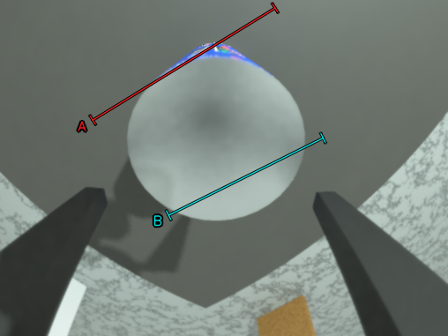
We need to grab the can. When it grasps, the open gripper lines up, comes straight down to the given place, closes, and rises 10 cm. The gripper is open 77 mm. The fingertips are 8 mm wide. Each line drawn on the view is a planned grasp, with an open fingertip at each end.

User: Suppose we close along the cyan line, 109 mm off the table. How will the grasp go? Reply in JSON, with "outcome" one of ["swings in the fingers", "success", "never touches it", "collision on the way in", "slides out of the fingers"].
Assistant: {"outcome": "slides out of the fingers"}
